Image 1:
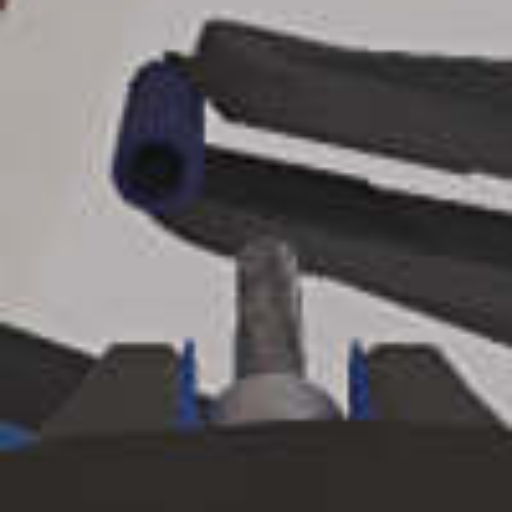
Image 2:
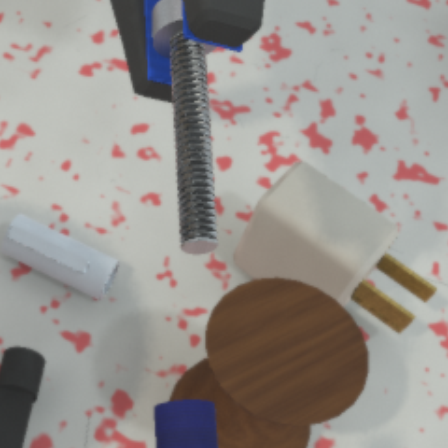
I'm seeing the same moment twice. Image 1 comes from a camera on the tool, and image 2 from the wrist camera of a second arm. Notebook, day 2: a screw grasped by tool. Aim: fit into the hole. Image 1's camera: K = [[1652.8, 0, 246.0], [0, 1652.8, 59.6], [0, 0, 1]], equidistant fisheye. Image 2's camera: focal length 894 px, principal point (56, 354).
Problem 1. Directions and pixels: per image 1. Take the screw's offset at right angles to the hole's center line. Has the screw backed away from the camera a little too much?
Yes
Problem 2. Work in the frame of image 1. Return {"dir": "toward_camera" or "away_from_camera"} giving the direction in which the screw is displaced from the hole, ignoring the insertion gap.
{"dir": "away_from_camera"}
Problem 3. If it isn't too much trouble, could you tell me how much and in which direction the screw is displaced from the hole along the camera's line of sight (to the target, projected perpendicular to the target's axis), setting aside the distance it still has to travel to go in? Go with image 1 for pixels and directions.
1.3 mm away from the camera
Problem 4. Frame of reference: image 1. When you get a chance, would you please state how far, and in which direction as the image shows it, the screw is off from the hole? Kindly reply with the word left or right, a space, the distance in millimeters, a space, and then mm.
right 9.4 mm
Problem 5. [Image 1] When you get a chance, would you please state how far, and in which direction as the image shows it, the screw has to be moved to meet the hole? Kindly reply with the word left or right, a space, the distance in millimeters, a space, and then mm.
left 9.4 mm
